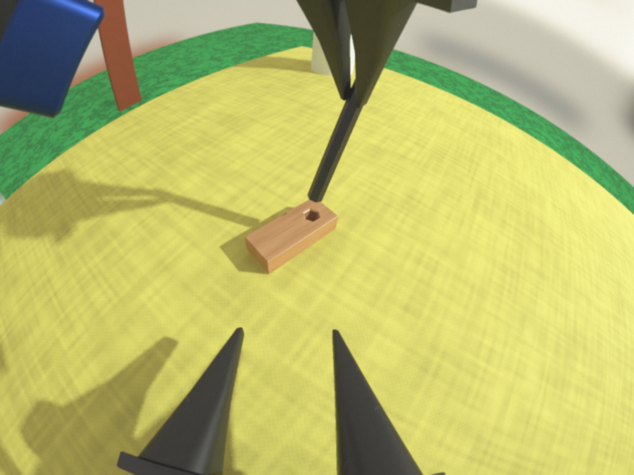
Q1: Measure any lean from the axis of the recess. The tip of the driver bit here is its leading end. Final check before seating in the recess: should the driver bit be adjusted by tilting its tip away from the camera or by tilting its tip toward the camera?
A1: It should be adjusted by tilting its tip 16° away from the camera.

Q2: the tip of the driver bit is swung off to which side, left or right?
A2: left
